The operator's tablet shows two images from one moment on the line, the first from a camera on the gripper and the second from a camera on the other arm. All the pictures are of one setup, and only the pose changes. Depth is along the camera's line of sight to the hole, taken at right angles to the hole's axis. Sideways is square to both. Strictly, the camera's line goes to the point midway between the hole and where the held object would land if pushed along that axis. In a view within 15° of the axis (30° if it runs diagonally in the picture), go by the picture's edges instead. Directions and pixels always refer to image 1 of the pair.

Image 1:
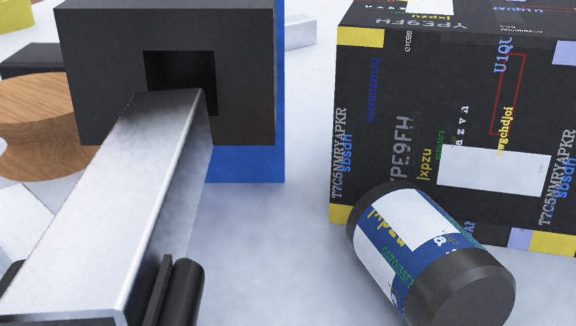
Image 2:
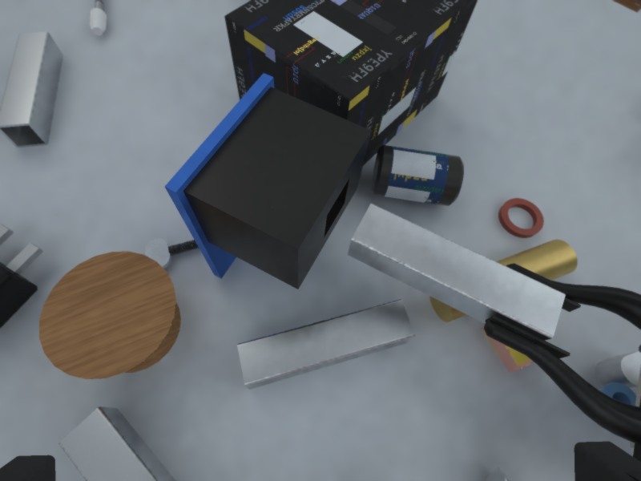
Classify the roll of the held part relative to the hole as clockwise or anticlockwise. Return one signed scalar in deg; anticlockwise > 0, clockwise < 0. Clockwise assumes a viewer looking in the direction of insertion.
+4
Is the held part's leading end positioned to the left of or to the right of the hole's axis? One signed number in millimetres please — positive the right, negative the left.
+3
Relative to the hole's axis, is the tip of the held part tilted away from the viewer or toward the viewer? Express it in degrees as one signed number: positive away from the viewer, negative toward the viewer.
0
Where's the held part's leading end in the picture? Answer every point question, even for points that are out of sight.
(174, 122)
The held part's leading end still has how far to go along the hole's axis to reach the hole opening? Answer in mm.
12 mm

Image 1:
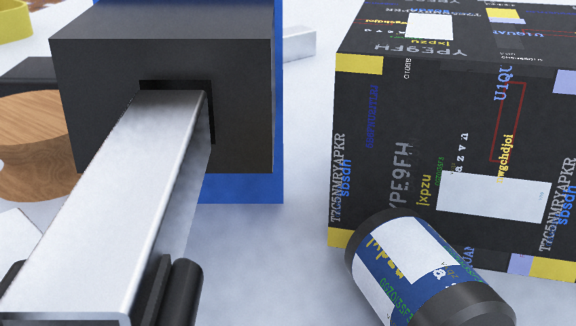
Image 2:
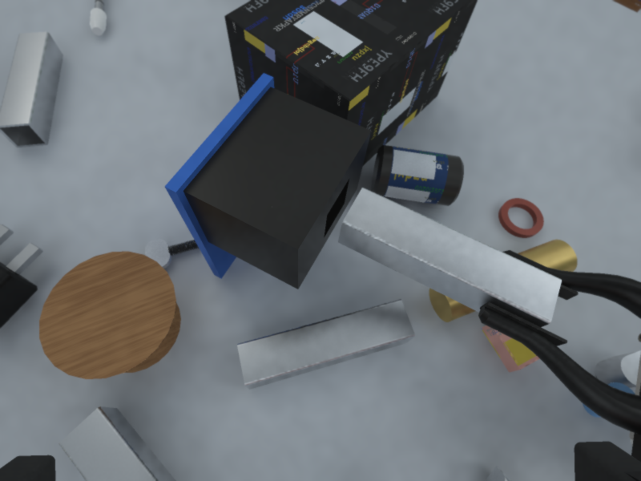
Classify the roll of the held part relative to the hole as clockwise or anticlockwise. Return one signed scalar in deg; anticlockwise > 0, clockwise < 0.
0
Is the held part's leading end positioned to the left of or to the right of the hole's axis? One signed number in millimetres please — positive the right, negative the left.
0
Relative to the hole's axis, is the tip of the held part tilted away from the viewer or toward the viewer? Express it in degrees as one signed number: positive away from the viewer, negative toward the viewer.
0
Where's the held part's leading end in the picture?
(174, 122)
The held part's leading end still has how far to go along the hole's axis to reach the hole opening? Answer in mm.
7 mm

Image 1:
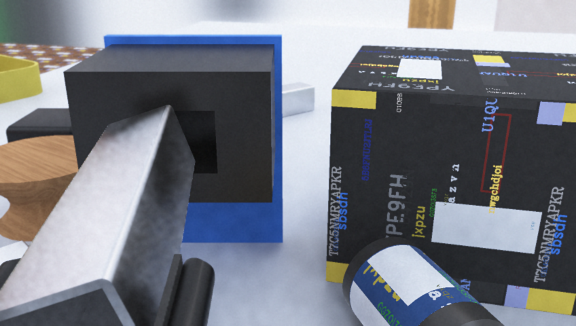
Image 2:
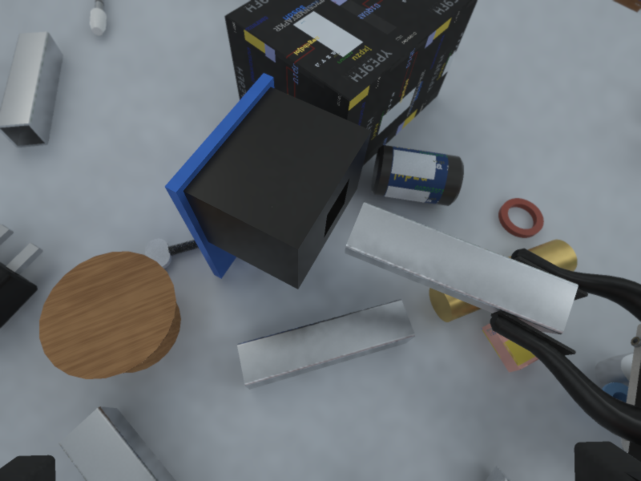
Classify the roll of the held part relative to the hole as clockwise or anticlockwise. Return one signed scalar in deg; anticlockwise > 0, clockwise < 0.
+18
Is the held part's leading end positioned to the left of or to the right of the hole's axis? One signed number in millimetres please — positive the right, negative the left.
-7
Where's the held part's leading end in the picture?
(151, 145)
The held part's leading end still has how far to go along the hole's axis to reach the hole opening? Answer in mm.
11 mm

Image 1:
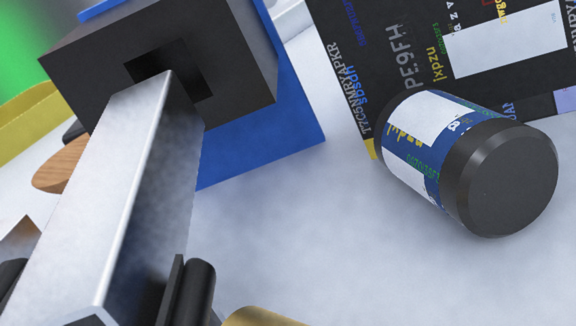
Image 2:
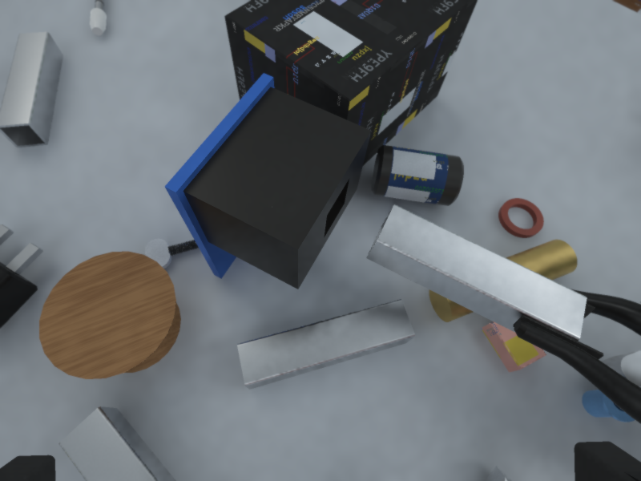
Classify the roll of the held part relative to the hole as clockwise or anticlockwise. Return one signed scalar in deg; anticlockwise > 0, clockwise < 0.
-1
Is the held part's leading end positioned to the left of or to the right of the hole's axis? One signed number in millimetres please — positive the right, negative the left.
+2
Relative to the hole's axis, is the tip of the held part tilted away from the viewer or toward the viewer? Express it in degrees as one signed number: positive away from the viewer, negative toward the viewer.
-1
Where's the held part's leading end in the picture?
(158, 112)
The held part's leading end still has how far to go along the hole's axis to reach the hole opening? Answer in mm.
21 mm

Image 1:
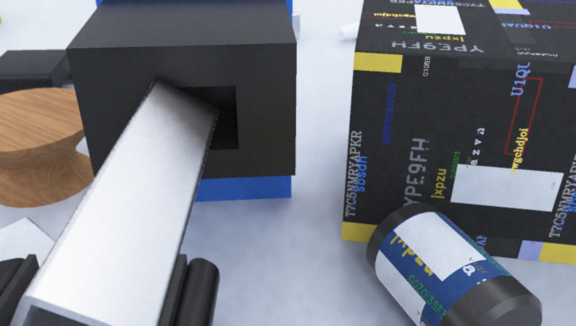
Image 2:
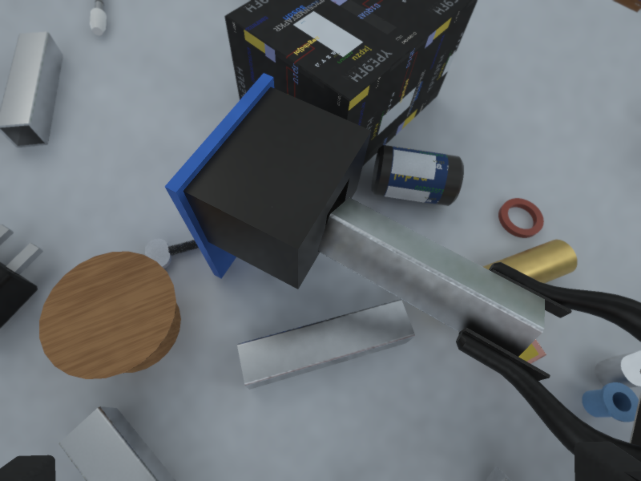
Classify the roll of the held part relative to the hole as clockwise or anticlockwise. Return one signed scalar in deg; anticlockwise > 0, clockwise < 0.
-28
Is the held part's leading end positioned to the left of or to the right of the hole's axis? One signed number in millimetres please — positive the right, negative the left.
-8
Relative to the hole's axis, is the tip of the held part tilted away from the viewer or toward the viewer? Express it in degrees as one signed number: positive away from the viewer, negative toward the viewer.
+2
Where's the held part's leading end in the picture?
(174, 122)
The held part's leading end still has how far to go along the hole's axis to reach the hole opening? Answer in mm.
3 mm

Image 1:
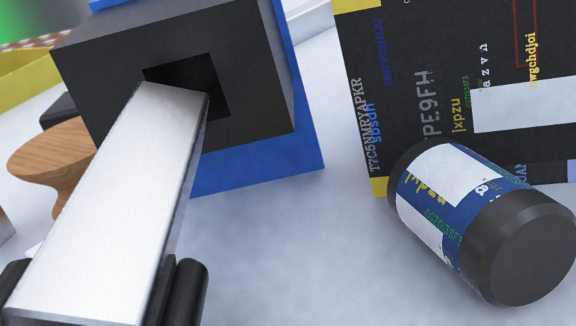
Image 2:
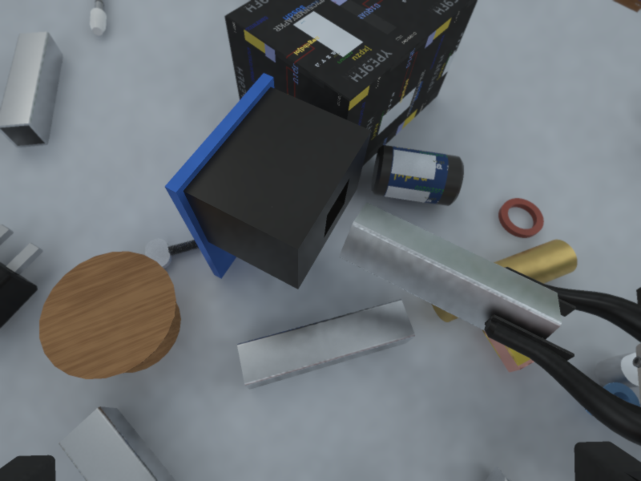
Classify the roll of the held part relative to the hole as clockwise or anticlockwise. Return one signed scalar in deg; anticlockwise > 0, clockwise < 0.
-27
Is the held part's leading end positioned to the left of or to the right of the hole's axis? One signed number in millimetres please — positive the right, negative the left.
-2
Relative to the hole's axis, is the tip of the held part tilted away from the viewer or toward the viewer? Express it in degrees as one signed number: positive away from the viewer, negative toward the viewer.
0
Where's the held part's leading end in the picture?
(170, 118)
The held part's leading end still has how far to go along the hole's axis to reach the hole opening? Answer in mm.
10 mm
